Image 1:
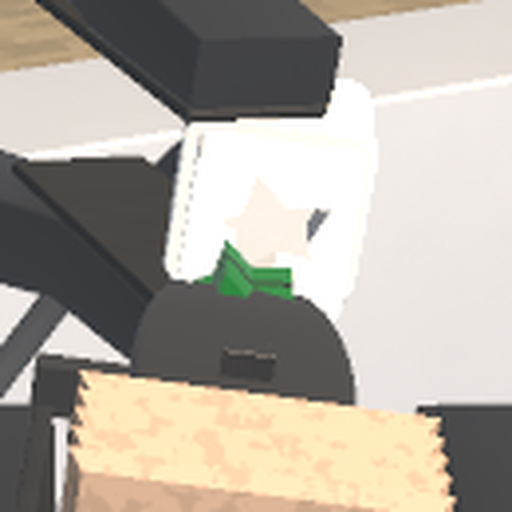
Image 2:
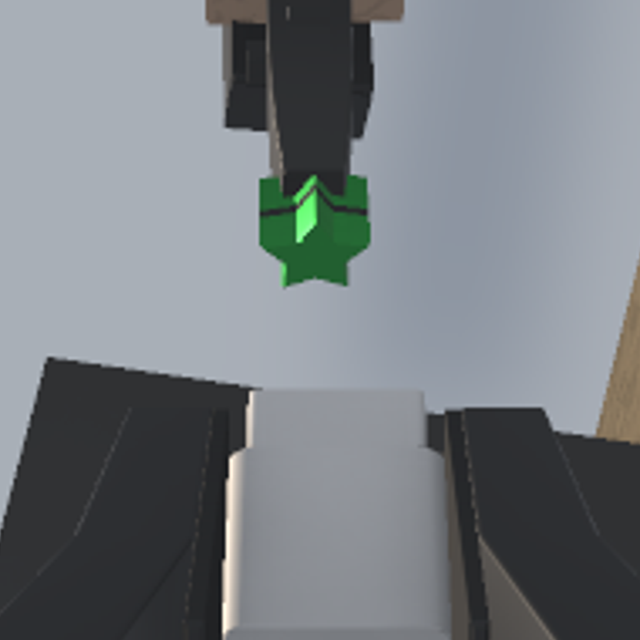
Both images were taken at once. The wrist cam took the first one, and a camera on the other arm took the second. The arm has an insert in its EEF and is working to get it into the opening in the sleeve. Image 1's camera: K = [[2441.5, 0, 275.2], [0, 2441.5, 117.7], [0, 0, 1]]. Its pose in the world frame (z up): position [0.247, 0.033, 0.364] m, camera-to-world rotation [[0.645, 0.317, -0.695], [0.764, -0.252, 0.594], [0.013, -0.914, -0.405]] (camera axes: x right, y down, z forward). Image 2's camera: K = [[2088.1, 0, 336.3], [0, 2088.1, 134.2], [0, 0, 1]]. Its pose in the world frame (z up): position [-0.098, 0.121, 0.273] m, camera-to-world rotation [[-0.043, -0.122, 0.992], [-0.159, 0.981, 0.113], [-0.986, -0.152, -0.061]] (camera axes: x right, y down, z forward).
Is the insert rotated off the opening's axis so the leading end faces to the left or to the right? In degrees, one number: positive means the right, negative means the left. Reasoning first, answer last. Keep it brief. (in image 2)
Leading end at (315, 259)
30 mm back along its center line: (308, 40)
If it were straight, that would be at (317, 35)
The difference has a component of 9.3 px to the left
At about 9.52 px/mm, that's 9.3 / 9.52 = 1.0 mm
Its back end leans asin(1.0 / 30) = 2° that way, so its leading end points to the right
Answer: +2
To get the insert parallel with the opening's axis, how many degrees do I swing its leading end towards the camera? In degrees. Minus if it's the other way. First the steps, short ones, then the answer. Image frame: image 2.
Leading end at (315, 259)
30 mm back along its center line: (308, 40)
If it were straight, that would be at (317, 35)
The difference has a component of 4.3 px further from the camera
At about 6.71 px/mm, that's 4.3 / 6.71 = 0.6 mm
Its back end leans asin(0.6 / 30) = 1° that way, so its leading end points nearer to the camera
Answer: -1
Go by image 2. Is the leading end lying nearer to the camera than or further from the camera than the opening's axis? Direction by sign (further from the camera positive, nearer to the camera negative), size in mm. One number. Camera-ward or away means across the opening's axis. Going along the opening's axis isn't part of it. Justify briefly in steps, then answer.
Image 2: leading end at (315, 259), opening at (336, 440)
Image 1: leading end at (236, 293), opening at (268, 239)
Let g be the gap along the axis, d the offset away from image 2's camera, and s the offset to the right in image 2
s ≈ -2.1 mm
In image 2 it looks 17.1 mm out along the axis: 0.83 g - 0.56 d = 17.1
In image 1 it looks -2.7 mm across the axis (right is positive): 0.99 d - 0.12 s = -2.7
Solving: g = 18.6 mm, d = -3.0 mm
Answer: -3.0
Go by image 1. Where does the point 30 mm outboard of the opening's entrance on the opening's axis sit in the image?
(263, 375)
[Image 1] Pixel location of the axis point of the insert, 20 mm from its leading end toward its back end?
(237, 387)
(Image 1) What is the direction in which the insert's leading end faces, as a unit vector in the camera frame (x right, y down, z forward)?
[-0.02, -0.31, 0.95]
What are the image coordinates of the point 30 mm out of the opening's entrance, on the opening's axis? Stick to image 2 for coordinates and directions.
(336, 188)
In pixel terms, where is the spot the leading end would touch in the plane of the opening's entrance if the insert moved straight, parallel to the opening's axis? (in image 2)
(314, 421)
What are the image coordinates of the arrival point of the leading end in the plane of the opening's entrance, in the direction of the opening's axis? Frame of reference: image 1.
(241, 215)
